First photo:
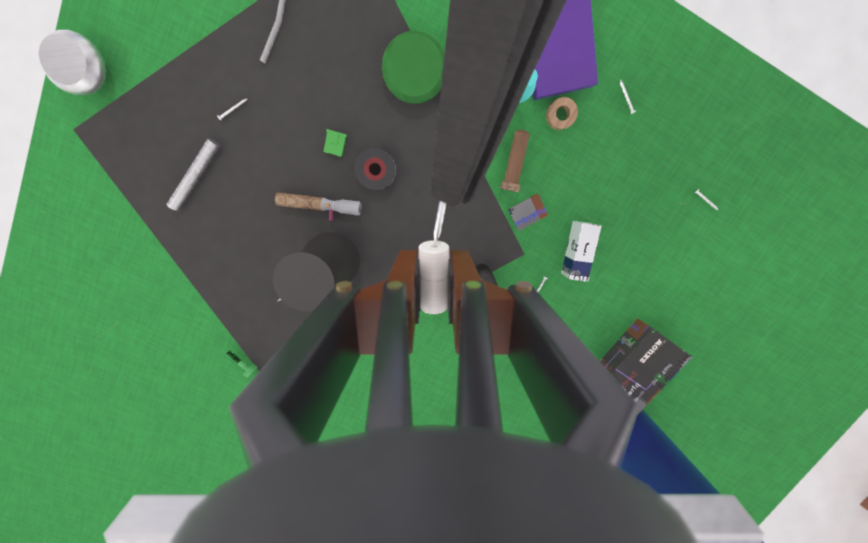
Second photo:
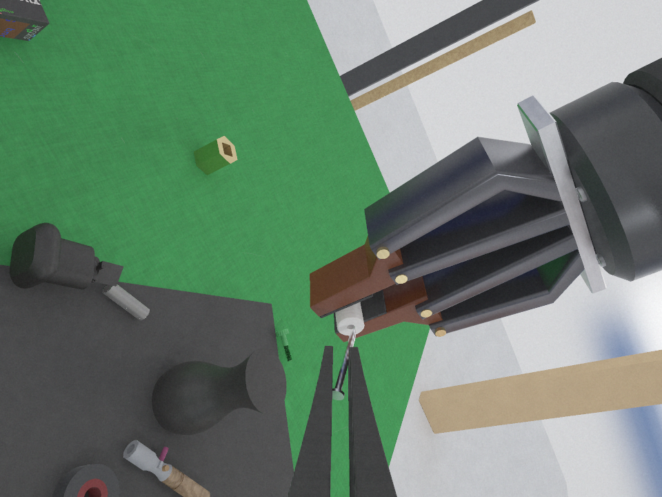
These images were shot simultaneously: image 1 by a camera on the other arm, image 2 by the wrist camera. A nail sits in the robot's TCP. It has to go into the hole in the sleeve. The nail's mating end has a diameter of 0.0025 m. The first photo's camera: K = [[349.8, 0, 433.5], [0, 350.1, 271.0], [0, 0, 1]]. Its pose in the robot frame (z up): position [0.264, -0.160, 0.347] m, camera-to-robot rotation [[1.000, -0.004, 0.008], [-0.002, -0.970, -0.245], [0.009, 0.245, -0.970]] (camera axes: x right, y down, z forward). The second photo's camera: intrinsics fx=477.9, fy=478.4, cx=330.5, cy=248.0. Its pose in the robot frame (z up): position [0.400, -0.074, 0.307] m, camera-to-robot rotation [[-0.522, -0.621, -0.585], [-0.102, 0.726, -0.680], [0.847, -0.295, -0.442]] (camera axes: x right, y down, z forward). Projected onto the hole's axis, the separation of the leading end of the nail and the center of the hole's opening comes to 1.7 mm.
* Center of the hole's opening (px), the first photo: (433, 245)
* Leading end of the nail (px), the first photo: (435, 243)
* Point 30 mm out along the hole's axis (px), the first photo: (433, 161)
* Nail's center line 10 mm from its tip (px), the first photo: (440, 215)
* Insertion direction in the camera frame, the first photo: [0.00, 0.89, 0.45]
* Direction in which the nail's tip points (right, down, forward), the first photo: [-0.18, 0.97, 0.19]
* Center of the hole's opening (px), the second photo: (350, 327)
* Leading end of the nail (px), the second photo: (354, 328)
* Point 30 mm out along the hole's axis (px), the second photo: (361, 392)
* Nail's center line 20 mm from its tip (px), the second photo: (343, 368)
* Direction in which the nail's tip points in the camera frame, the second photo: [0.24, -0.62, 0.75]
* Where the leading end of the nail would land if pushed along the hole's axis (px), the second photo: (354, 324)
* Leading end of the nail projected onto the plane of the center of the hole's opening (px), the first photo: (435, 247)

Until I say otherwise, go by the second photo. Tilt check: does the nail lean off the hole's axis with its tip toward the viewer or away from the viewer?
Away

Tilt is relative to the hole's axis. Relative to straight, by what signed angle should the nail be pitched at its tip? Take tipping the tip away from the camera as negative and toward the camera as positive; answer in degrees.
+3°

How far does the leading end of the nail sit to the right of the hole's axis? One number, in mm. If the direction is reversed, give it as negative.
1.5

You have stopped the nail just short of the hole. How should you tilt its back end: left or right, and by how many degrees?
Right, 19°

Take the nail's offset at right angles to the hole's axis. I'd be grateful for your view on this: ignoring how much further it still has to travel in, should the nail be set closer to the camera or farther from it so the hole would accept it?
farther
